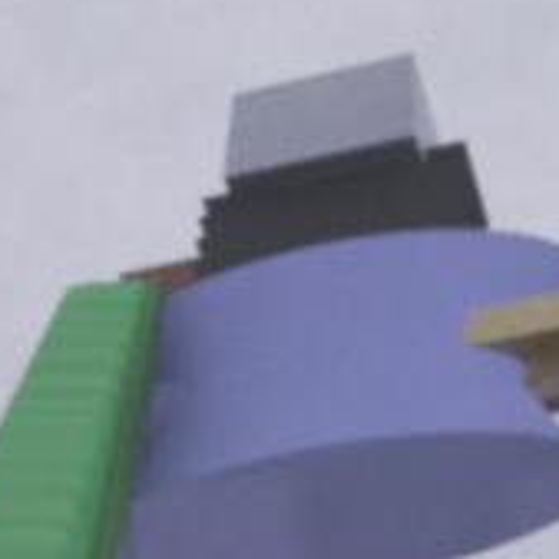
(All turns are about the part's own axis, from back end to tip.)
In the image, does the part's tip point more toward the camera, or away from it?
Away
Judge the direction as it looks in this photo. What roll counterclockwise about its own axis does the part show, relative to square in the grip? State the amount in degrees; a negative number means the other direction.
15.4
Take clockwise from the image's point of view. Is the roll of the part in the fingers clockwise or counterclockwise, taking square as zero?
Counterclockwise
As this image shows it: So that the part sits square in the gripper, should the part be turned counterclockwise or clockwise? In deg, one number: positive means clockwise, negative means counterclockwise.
15.4
